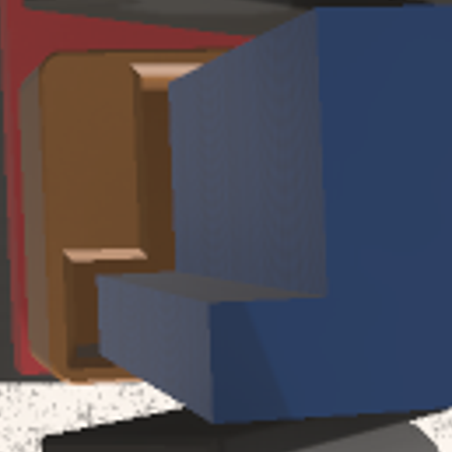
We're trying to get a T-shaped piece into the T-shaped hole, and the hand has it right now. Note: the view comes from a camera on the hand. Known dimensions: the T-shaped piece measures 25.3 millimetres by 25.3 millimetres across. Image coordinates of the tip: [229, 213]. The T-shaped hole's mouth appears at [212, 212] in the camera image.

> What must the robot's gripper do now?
It's lined up and straight, so push it straight in.

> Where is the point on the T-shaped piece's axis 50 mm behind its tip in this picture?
[337, 210]

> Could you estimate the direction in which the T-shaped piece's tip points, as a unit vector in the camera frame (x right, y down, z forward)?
[-0.28, 0.00, 0.96]

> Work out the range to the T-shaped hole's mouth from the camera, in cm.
20.8 cm

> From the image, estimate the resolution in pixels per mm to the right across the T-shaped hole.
10.1

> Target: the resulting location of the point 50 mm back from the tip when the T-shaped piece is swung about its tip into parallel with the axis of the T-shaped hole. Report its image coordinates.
[338, 209]

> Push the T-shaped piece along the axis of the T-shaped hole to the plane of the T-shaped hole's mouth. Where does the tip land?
[215, 214]
